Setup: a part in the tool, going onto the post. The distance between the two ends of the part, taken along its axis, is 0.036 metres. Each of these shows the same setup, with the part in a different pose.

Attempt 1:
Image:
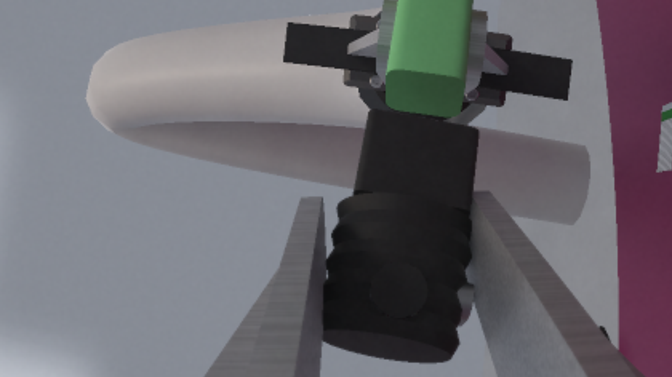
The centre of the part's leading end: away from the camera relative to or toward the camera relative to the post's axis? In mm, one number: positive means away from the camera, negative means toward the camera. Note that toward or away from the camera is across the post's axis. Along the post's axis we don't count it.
-1.8
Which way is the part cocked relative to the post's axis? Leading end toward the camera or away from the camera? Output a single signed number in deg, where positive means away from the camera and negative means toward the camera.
0
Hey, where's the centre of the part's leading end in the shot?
(417, 142)

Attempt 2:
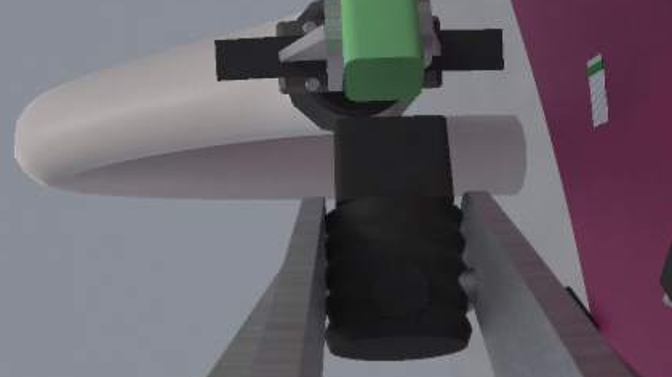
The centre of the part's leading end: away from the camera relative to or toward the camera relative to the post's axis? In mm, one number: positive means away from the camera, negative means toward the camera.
0.0
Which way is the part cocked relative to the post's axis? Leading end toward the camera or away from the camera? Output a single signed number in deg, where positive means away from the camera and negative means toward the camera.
0
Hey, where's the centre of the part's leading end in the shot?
(388, 142)

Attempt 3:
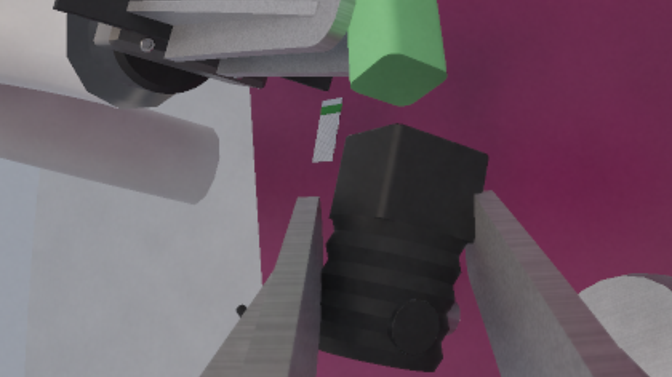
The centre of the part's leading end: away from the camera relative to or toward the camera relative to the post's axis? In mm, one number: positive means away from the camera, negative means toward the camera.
-3.4
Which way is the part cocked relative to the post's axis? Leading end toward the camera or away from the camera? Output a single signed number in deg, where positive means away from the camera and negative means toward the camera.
-14
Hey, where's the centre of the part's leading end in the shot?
(416, 145)

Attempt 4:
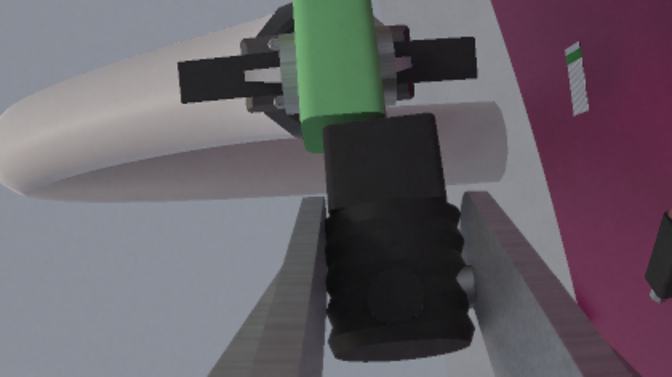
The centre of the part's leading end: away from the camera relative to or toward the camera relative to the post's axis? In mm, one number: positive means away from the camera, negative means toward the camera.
2.0
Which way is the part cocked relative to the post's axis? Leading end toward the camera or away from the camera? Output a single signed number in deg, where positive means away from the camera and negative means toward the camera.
0
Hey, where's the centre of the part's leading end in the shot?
(382, 142)

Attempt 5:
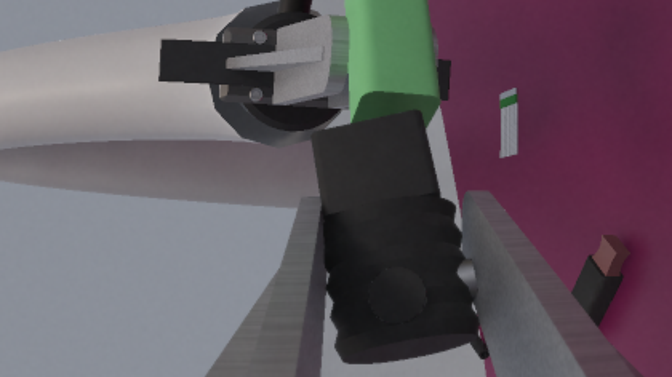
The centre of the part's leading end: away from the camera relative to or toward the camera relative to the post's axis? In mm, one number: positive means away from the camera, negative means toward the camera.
-1.6
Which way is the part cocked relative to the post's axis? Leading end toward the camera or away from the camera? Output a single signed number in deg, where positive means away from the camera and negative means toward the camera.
-2
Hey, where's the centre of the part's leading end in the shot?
(371, 143)

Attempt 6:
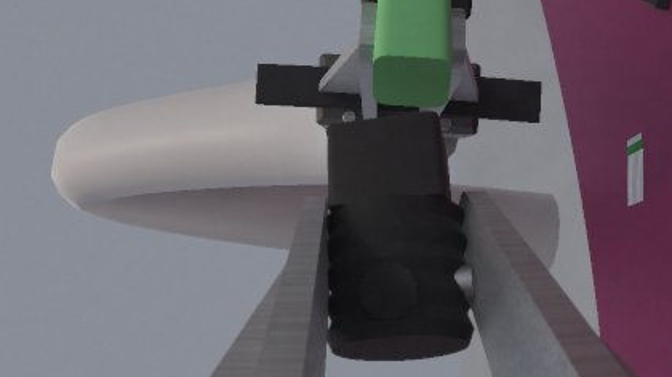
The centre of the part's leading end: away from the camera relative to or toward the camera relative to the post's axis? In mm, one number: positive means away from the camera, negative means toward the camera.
0.0
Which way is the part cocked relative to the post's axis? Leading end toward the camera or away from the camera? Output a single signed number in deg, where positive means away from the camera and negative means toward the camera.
-6
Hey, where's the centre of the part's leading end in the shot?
(390, 142)

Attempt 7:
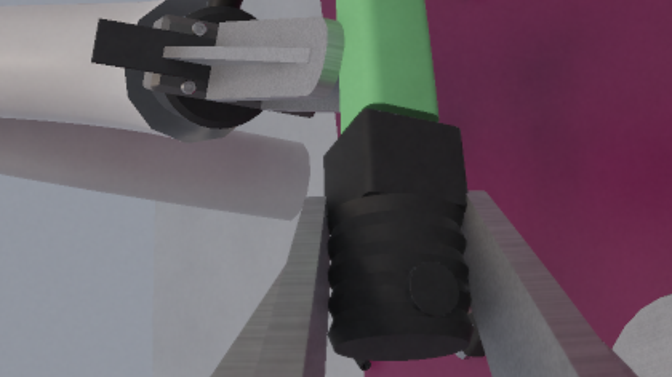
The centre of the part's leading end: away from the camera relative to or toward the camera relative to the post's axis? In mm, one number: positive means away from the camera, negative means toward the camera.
0.0
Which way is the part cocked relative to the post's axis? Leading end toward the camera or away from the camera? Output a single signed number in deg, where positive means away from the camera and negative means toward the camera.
1
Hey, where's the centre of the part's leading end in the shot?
(390, 142)

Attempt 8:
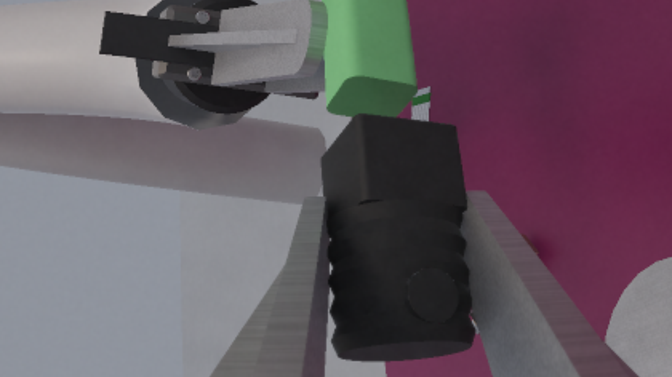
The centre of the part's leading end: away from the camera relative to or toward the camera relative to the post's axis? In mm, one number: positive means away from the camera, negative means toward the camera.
-4.4
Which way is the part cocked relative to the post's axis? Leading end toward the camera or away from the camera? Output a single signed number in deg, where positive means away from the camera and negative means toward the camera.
-2
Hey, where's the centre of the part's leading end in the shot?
(386, 142)
